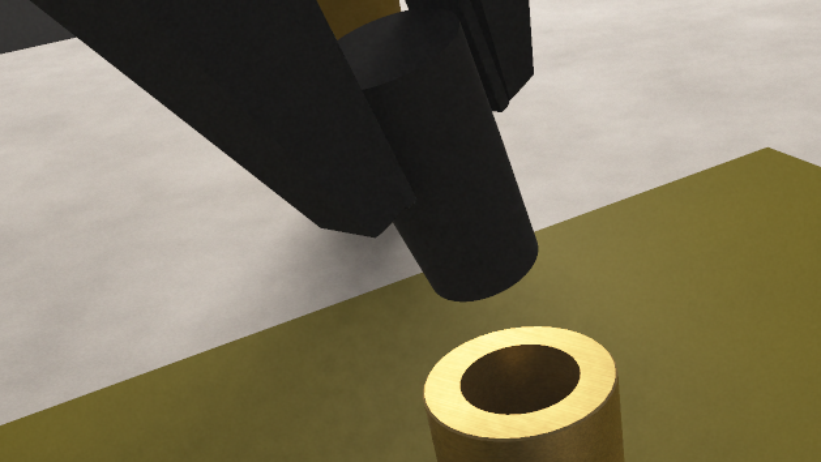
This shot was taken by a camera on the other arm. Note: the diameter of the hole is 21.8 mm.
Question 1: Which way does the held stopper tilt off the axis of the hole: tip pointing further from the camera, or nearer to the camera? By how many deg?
further, 9°
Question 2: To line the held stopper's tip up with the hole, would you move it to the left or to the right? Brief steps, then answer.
Tip at [484, 262], hole at [520, 377]
Gap along the axis ≈ 22.4 mm
Pushed straight in, it lands at [501, 371]
Its miss has a component of 17.3 px to the left
Scale that way ≈ 5.55 px/mm
Offset = 17.3 / 5.55 = 3.1 mm
So: right
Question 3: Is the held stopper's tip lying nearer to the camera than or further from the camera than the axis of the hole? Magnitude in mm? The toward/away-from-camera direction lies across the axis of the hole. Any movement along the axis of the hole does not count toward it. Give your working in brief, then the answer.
Tip at [484, 262], hole at [520, 377]
Gap along the axis ≈ 22.4 mm
Pushed straight in, it lands at [501, 371]
Its miss has a component of 8.8 px further from the camera
Scale that way ≈ 3.11 px/mm
Offset = 8.8 / 3.11 = 2.8 mm
So: further, 2.8 mm
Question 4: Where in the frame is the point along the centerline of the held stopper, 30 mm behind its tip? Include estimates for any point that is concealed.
[410, 106]
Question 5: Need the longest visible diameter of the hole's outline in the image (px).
121 px
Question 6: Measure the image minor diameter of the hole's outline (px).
69 px
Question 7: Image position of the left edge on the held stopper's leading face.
[430, 280]
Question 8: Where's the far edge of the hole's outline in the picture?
[514, 345]
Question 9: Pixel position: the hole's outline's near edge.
[526, 413]
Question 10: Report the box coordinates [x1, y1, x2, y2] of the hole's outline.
[460, 344, 580, 414]
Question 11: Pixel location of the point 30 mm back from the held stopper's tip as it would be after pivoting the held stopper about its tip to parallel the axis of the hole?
[455, 84]
